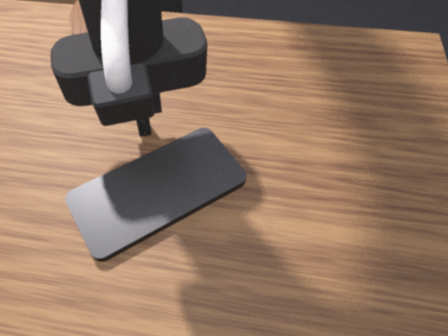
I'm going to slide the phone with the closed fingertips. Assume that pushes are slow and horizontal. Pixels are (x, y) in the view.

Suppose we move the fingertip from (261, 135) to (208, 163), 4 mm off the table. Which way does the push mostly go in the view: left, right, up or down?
left

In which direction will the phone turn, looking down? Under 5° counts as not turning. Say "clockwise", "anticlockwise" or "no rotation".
no rotation
